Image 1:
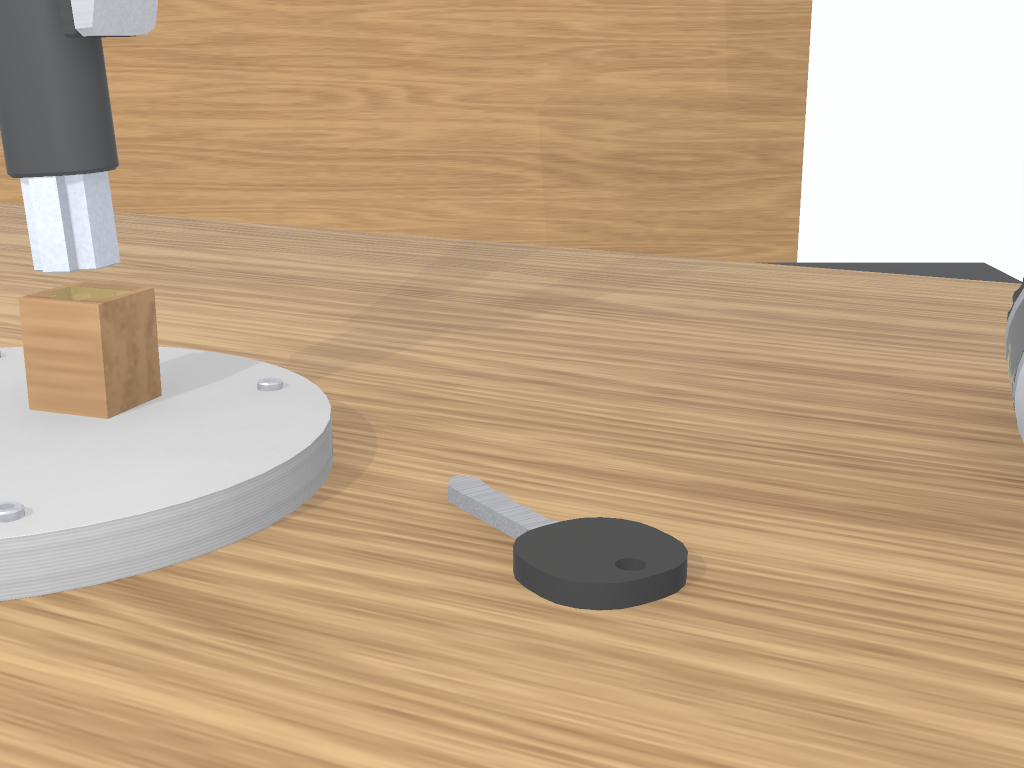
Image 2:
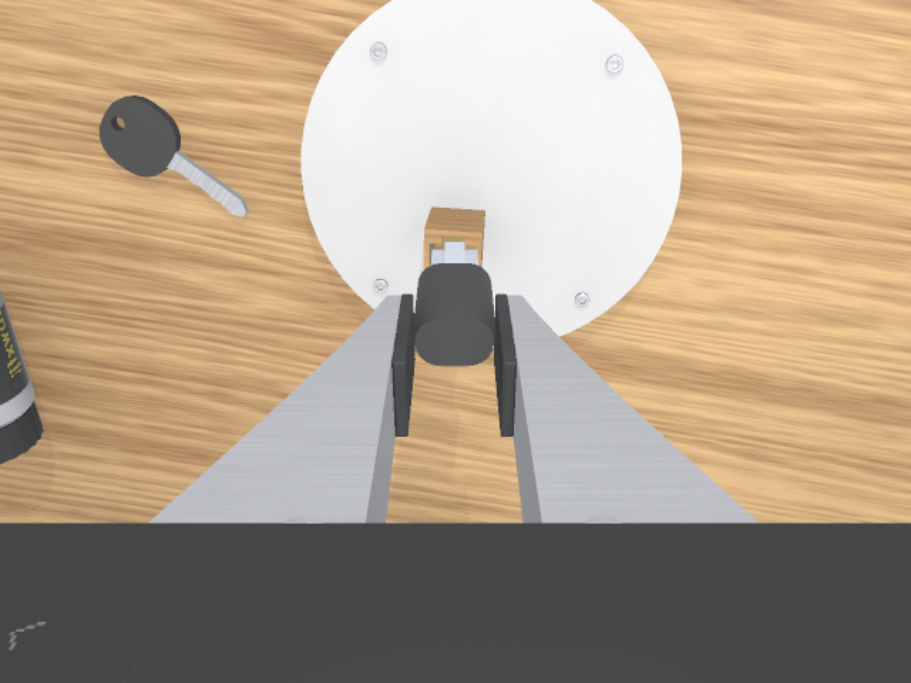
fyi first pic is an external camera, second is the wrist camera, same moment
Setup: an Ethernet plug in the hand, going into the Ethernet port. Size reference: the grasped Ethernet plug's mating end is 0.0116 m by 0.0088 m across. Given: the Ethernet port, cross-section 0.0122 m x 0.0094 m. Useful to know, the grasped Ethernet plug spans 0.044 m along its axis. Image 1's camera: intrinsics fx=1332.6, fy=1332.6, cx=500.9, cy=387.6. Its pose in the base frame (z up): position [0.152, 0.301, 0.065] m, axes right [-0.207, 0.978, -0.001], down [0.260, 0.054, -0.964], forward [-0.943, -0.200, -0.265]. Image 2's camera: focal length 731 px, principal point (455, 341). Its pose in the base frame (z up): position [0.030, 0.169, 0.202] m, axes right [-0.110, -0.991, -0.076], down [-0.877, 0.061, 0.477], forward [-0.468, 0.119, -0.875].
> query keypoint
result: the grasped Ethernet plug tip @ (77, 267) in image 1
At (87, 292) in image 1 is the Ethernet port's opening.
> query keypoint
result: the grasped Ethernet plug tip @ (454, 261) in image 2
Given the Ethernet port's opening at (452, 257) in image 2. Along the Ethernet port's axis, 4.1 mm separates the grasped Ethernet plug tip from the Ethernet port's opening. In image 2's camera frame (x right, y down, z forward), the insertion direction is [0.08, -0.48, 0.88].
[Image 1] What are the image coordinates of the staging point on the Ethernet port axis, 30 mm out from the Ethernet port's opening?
(71, 102)

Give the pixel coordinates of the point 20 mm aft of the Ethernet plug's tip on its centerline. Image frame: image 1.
(59, 141)

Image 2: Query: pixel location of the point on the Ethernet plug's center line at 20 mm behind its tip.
(454, 294)

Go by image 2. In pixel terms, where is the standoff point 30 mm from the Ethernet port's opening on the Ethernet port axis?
(441, 306)

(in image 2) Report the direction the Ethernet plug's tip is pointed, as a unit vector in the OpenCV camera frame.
[0.00, -0.48, 0.88]

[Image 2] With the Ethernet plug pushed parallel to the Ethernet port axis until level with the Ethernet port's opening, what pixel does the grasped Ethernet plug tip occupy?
(455, 255)

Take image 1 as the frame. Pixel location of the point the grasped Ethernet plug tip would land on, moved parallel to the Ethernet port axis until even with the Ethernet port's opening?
(80, 292)

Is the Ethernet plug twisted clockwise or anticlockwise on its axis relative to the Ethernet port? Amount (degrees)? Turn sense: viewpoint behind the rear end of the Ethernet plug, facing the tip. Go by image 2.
2 degrees anticlockwise

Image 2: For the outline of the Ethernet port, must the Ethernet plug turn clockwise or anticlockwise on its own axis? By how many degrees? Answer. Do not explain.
2 degrees clockwise

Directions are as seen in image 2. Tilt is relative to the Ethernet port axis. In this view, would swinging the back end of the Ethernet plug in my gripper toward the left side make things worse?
No

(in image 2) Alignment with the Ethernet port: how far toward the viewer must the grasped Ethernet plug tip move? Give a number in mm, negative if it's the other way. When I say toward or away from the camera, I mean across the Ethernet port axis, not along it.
-0.8

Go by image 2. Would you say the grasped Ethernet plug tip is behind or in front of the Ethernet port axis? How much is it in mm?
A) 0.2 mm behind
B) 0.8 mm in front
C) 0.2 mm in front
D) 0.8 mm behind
B
